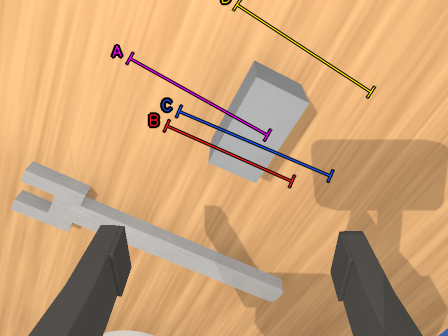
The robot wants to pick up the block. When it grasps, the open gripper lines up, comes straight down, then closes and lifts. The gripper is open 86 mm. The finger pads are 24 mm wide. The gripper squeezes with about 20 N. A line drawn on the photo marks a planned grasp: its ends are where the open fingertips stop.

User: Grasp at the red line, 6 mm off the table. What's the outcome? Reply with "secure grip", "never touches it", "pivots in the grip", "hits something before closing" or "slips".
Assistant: secure grip
